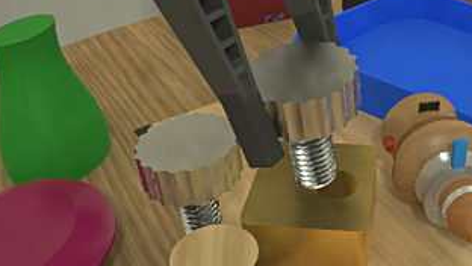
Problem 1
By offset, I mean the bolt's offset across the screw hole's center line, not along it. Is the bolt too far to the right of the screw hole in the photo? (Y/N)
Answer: N
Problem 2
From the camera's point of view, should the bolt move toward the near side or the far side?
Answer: Toward the near side.
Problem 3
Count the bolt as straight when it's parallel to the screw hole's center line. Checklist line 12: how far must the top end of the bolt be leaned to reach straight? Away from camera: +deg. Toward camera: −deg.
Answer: 6°
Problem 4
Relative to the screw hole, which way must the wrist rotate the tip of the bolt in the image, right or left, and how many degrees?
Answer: Left, 4 degrees
